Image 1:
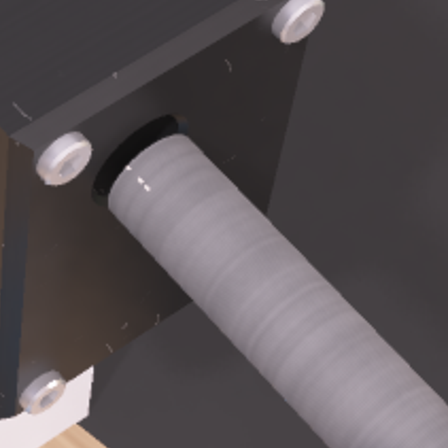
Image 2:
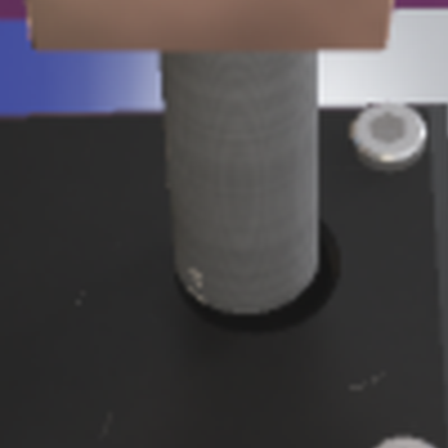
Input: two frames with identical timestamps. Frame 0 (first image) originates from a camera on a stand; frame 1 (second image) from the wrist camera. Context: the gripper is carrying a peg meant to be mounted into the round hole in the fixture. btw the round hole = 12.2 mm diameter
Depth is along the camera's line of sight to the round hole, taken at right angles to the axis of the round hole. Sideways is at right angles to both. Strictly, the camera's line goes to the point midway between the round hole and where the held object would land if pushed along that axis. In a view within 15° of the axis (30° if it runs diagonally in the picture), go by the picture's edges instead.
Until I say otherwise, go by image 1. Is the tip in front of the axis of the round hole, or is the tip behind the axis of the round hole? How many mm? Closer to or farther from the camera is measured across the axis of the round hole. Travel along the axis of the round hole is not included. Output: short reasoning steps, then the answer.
Image 1: tip at [149, 175], round hole at [140, 160]
Image 2: tip at [246, 252], round hole at [257, 263]
Let g be the gap along the axis, d the offset away from image 1's camera, and s the offset to the right in image 1
s ≈ -0.3 mm
In image 1 it looks 1.9 mm out along the axis: 0.91 g + 0.41 d = 1.9
In image 2 it looks -0.8 mm across the axis (right is positive): -0.91 d + 0.41 s = -0.8
Solving: g = 1.8 mm, d = 0.7 mm
Answer: Behind, 0.7 mm
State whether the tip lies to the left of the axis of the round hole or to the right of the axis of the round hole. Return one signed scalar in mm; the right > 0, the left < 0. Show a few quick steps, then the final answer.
Tip at [149, 175], round hole at [140, 160]
Gap along the axis ≈ 1.7 mm
Pushed straight in, it lands at [139, 164]
Its miss has a component of 3.0 px to the left
Scale that way ≈ 8.97 px/mm
Offset = 3.0 / 8.97 = 0.3 mm
Answer: -0.3
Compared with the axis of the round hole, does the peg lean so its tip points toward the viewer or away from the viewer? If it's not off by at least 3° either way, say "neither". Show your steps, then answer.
If it were straight, the peg would be seen about 66° from end-on
It's seen about 66° from end-on
Its rear end leans 66 - 66 = 0°
Answer: neither
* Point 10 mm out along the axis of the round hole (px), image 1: [197, 221]
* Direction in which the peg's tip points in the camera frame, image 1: [-0.60, -0.67, 0.44]
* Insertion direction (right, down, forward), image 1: [-0.60, -0.67, 0.43]
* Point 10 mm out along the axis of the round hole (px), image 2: [252, 194]
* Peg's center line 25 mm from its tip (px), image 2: [239, 64]
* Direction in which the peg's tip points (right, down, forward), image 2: [0.03, 0.62, 0.78]
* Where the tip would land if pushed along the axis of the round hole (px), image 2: [247, 264]
